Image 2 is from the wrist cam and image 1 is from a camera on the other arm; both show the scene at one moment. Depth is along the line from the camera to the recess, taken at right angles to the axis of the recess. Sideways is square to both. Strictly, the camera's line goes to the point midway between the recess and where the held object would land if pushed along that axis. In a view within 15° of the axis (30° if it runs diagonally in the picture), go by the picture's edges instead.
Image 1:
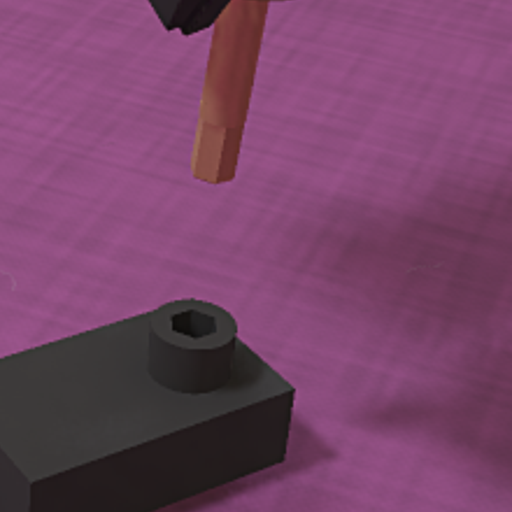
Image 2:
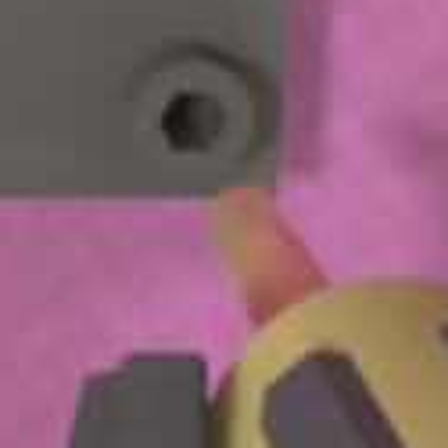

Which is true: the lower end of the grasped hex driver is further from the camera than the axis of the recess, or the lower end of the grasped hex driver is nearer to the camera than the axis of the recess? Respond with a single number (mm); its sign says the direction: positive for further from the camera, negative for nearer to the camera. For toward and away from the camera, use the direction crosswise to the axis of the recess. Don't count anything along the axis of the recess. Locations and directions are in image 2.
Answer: -0.3
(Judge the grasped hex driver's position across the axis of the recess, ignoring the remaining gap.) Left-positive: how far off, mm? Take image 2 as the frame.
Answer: -0.8 mm
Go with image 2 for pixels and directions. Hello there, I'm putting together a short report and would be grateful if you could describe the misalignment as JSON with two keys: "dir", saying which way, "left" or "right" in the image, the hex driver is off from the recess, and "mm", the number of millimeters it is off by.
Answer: {"dir": "right", "mm": 0.8}
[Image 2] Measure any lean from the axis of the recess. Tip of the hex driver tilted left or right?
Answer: Left
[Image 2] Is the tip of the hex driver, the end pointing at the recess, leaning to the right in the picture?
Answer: No
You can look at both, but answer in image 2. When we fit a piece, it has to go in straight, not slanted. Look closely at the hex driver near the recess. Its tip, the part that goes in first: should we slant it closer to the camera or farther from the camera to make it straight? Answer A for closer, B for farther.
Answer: B
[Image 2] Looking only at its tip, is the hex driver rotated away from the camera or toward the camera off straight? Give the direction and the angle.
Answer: Toward the camera, 2.4°
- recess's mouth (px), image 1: (193, 323)
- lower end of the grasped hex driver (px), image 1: (211, 174)
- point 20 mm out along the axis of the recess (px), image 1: (205, 218)
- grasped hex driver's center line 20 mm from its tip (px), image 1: (233, 55)
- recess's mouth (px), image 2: (193, 121)
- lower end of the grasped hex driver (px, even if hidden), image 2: (241, 217)
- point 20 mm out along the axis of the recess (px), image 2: (221, 192)
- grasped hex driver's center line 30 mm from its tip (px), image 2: (344, 397)
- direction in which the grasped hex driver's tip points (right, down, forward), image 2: [-0.21, -0.19, 0.96]
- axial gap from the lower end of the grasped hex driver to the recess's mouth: 27.3 mm
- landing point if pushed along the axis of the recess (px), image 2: (199, 116)
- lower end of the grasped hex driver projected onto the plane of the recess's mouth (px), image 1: (195, 321)
